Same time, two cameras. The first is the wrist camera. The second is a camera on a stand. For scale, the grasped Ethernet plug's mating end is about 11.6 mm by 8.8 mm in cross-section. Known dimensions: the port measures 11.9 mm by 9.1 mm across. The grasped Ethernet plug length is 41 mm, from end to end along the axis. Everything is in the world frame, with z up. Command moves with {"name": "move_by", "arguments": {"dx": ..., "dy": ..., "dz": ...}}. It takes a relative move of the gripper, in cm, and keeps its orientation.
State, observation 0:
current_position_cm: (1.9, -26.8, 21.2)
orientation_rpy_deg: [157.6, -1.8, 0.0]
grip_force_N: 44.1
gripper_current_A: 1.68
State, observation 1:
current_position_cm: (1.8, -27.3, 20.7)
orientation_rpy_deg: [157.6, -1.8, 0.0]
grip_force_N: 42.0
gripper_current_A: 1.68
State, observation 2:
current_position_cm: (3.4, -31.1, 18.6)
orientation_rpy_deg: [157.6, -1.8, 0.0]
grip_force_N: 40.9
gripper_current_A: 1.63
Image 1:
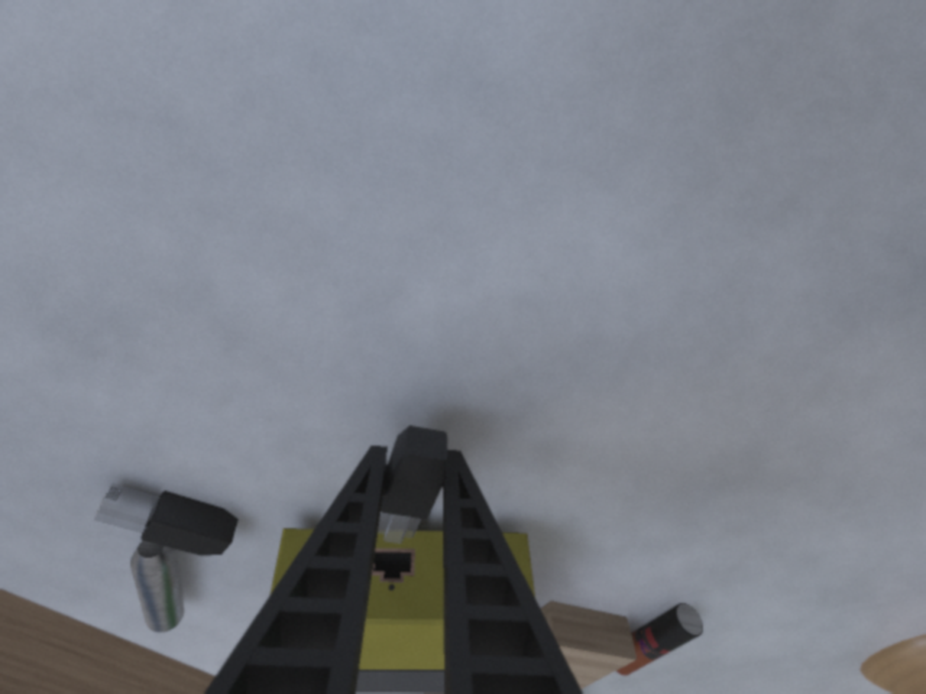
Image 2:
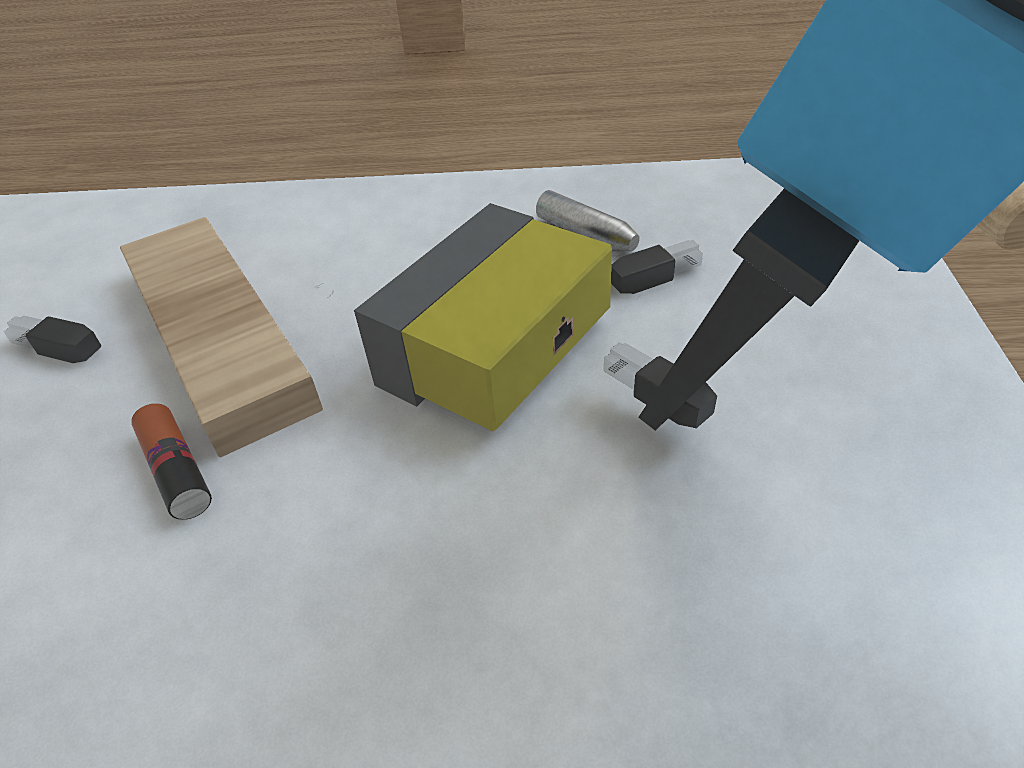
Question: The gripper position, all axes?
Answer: (3.4, -31.1, 18.6)

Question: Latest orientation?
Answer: [157.6, -1.8, 0.0]

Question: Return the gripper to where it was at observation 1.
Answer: {"name": "move_by", "arguments": {"dx": -1.6, "dy": 3.8, "dz": 2.1}}
